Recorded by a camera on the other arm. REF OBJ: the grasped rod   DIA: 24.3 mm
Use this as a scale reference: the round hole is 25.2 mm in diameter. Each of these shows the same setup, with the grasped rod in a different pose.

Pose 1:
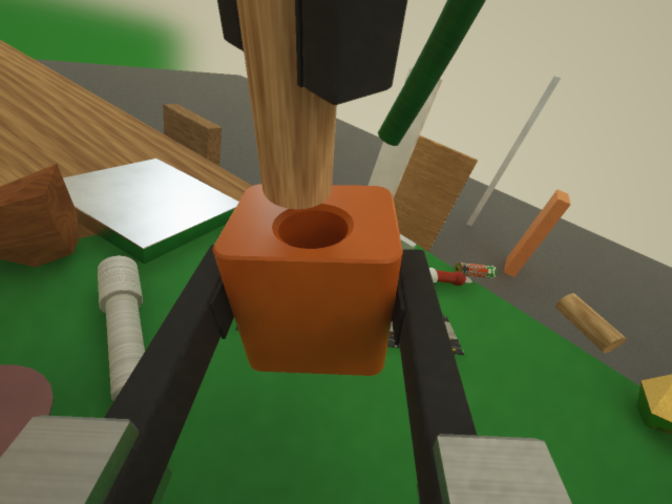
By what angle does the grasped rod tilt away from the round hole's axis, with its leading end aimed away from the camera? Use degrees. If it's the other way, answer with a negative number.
10
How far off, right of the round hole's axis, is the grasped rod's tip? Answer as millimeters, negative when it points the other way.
-4.5
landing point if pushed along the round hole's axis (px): [299, 212]

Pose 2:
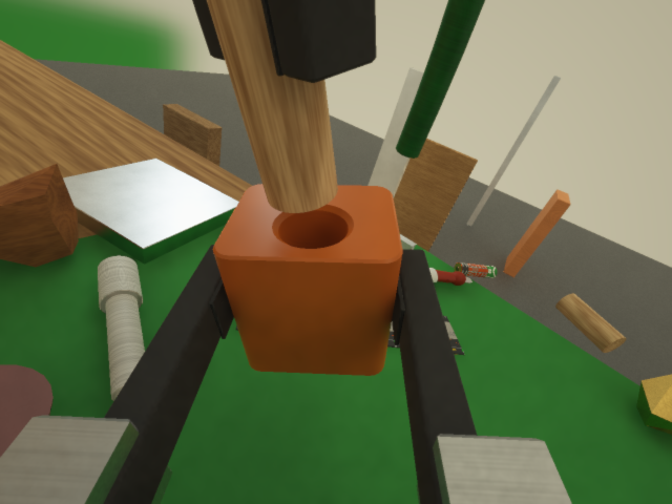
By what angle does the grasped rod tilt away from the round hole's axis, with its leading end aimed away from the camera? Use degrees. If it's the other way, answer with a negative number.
4
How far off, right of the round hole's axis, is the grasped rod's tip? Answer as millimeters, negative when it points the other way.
-2.9
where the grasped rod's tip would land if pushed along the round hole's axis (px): [304, 219]

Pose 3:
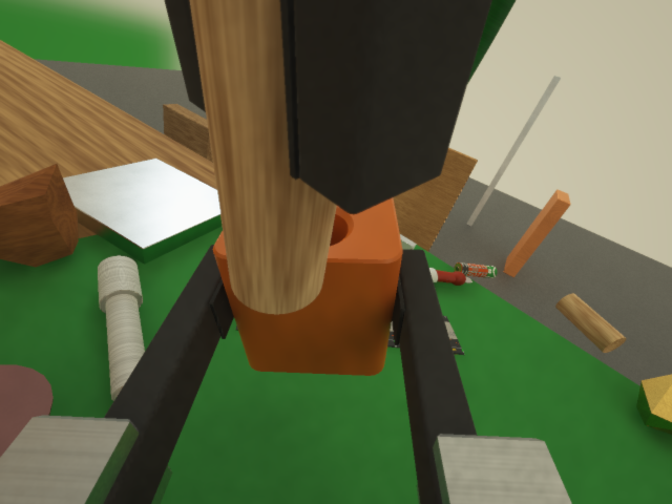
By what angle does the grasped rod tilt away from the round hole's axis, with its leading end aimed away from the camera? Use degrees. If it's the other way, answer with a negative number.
7
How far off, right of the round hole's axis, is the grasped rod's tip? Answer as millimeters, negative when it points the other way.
-12.2
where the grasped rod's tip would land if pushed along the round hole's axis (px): [280, 289]
